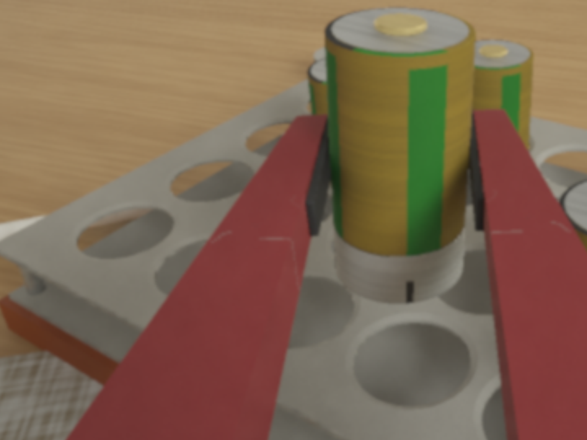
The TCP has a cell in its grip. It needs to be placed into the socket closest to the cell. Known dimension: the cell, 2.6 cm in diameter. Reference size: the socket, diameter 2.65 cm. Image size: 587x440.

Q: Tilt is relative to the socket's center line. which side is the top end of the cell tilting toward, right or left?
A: right
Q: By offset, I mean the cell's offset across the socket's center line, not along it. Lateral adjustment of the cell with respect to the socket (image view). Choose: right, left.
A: Right
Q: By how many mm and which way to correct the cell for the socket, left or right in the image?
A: 2 mm right
